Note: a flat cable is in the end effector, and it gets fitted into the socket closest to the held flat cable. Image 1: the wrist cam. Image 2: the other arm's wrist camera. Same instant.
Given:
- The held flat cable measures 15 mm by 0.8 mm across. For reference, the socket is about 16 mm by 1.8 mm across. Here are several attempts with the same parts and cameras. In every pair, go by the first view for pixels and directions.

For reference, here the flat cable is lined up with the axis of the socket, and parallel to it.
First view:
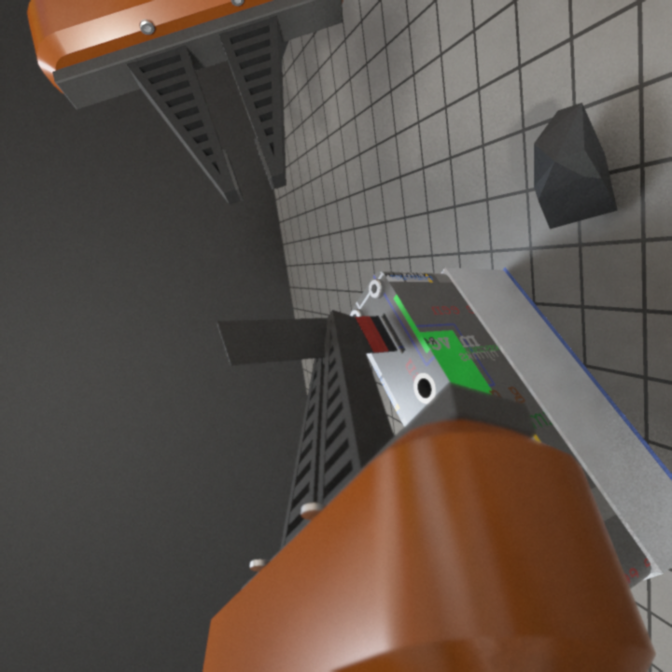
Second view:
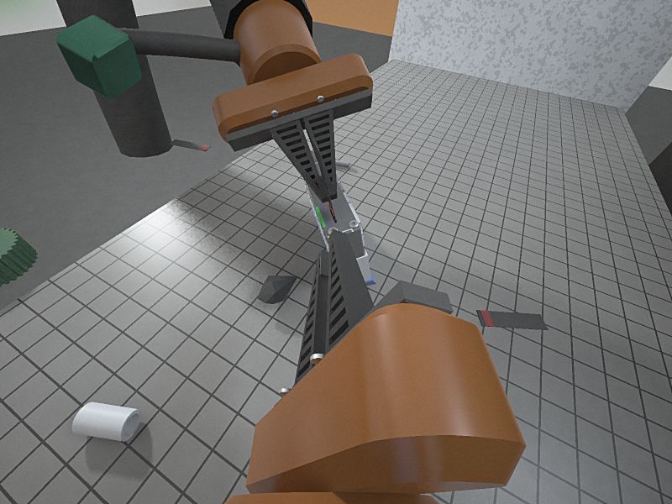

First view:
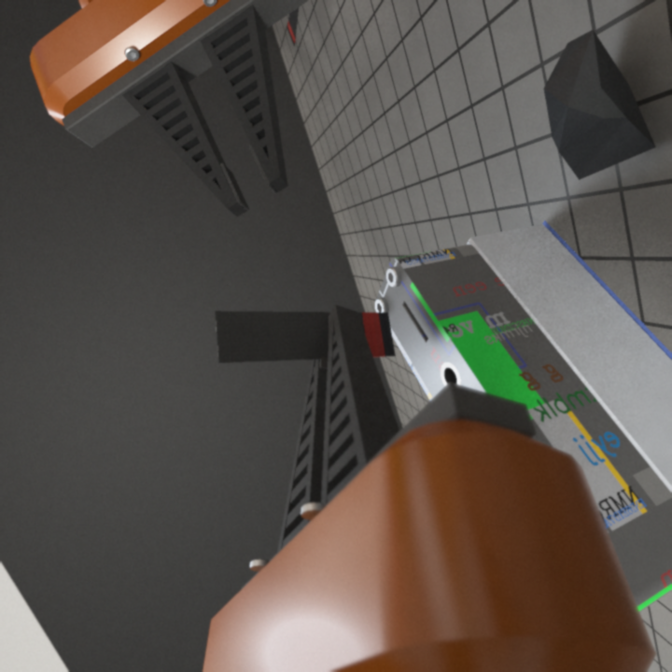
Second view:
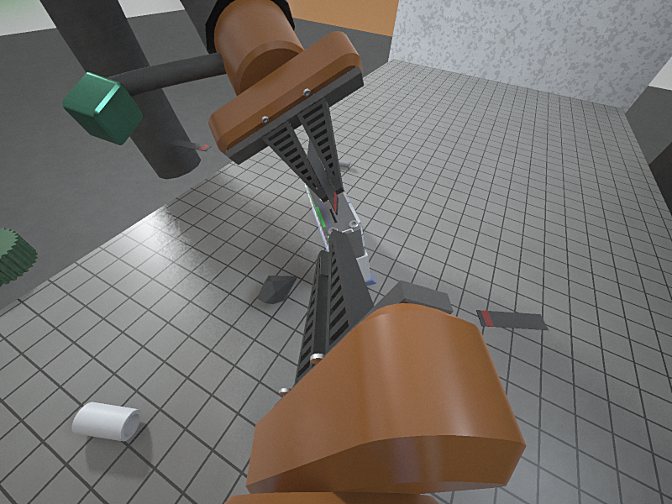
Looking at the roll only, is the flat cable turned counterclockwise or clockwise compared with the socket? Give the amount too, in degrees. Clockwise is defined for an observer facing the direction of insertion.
22 degrees clockwise
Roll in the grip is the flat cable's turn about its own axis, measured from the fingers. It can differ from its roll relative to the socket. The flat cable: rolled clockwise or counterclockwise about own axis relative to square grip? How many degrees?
23 degrees clockwise
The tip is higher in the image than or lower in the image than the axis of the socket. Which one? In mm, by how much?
2 mm lower
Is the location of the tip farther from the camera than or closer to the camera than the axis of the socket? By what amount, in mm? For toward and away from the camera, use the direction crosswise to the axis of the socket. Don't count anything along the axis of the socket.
4 mm farther
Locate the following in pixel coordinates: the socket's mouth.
(414, 321)
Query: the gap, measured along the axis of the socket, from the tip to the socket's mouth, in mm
7

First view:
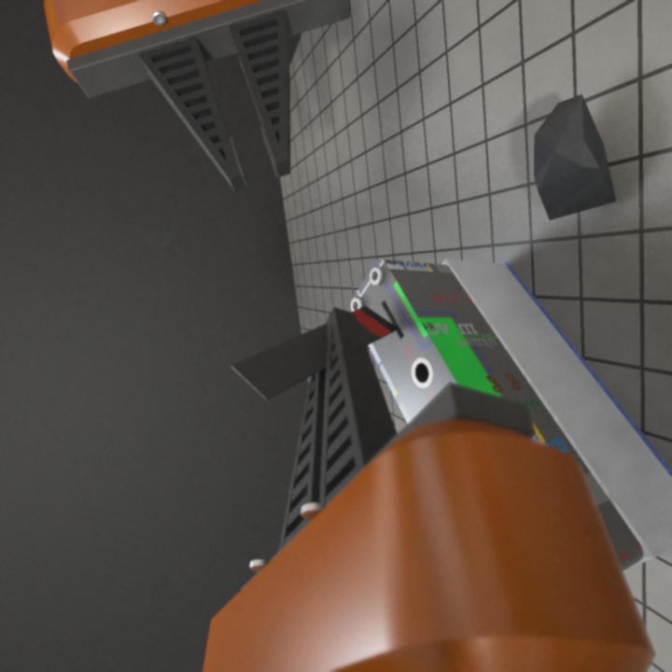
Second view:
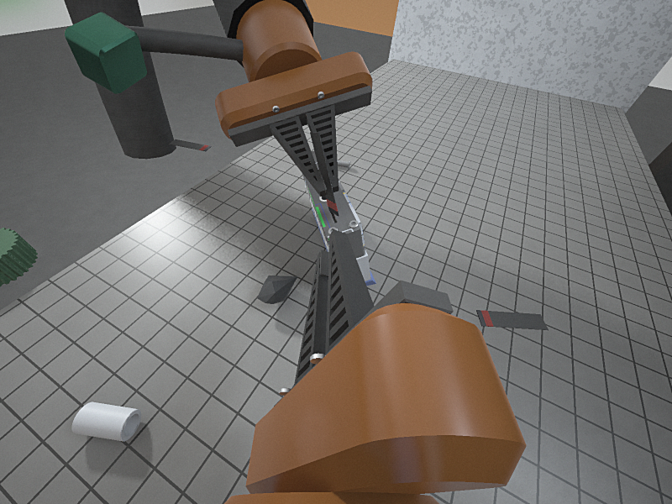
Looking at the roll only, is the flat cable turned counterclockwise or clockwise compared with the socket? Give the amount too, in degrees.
14 degrees counterclockwise
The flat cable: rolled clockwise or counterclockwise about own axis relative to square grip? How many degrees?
15 degrees counterclockwise
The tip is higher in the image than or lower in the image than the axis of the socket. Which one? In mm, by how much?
1 mm higher
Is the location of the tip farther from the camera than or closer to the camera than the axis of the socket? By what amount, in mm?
2 mm farther
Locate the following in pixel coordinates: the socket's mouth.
(392, 319)
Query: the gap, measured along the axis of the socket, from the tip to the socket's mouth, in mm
3
